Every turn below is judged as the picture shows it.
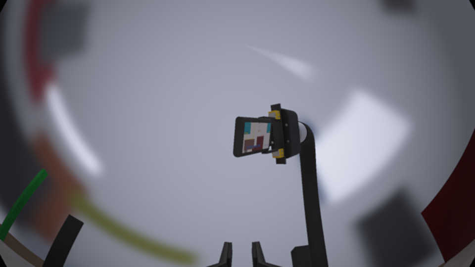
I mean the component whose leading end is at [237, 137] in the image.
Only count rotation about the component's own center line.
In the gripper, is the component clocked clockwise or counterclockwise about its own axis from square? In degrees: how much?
Clockwise, 13.0°

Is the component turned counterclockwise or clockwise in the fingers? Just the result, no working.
Clockwise
